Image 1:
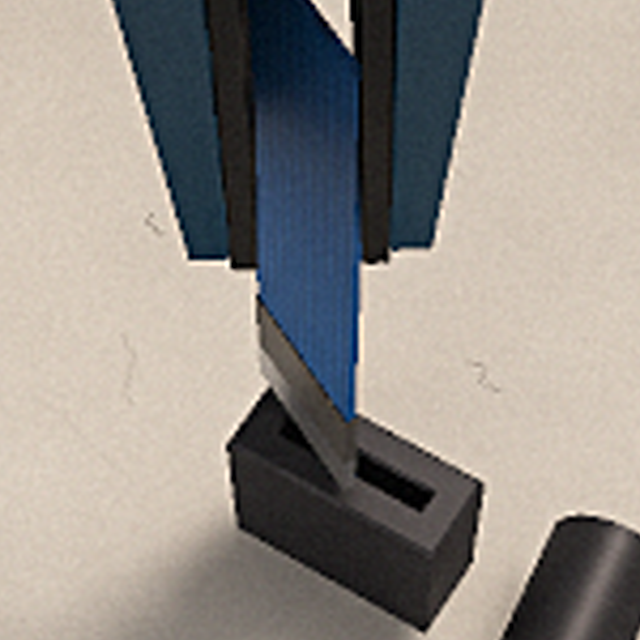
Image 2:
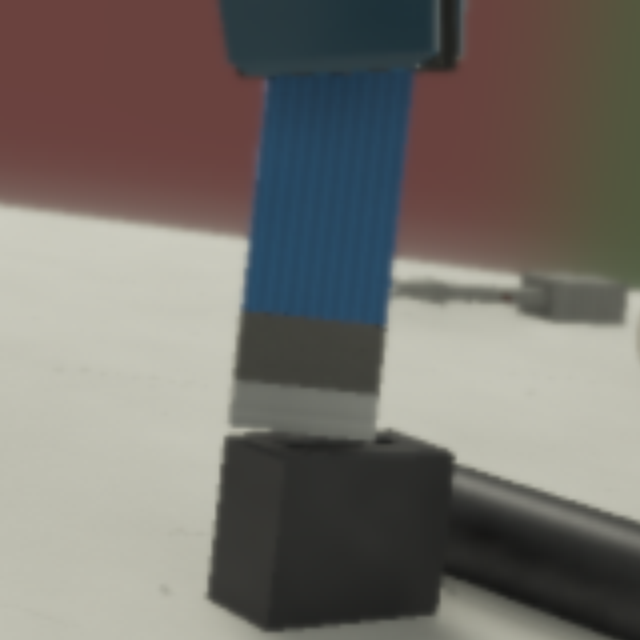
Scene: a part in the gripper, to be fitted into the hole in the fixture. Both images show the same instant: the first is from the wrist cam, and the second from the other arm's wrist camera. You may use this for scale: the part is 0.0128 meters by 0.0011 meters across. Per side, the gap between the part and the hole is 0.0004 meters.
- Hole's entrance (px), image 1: [354, 461]
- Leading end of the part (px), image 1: [306, 427]
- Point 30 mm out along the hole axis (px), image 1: [356, 216]
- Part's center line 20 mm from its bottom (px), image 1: [305, 271]
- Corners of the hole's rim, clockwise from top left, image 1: [290, 413], [432, 492], [420, 509], [278, 430]
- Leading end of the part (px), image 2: [300, 432]
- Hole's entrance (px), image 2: [341, 441]
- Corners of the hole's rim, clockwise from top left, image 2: [275, 440], [390, 437], [405, 442], [289, 446]
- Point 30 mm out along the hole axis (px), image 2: [378, 101]
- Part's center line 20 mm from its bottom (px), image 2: [326, 202]
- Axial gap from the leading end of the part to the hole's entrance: 0.8 mm
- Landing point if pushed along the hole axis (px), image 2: [299, 442]
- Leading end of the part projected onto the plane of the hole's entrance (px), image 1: [306, 432]

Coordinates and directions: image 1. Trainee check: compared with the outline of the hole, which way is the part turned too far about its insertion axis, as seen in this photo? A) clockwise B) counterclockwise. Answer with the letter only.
A

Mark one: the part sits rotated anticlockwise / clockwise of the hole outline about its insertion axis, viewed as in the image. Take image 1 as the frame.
clockwise

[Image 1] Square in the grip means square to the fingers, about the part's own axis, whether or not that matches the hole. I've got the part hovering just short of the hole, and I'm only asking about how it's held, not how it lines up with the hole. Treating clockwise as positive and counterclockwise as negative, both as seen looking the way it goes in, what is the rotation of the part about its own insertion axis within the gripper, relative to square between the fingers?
-30°

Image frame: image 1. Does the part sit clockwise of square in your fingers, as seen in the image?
No

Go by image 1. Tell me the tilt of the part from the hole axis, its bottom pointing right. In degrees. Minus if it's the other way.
-1

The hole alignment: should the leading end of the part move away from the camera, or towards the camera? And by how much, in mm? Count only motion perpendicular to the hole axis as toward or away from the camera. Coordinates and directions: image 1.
2.7 mm towards

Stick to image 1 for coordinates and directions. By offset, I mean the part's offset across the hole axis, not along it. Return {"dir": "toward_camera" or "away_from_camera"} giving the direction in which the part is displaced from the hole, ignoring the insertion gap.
{"dir": "away_from_camera"}

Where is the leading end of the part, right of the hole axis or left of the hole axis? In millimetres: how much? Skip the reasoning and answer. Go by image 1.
3.8 mm left

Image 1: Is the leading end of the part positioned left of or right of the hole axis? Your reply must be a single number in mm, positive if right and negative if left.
-3.8

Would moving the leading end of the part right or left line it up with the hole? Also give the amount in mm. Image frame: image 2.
3.5 mm right
